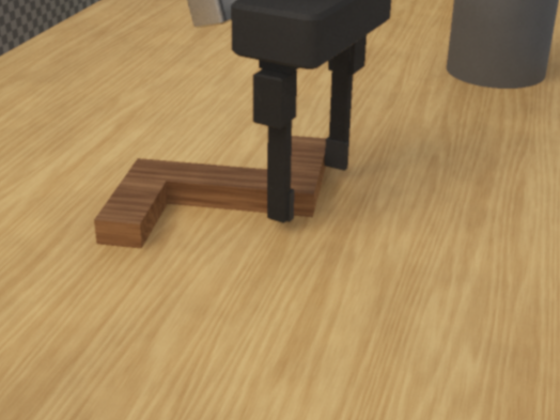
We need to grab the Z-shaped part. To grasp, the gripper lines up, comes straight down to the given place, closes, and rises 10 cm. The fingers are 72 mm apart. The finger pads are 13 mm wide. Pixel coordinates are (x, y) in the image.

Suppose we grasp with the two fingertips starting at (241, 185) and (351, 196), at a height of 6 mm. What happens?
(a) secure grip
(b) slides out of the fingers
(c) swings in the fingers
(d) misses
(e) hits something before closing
e
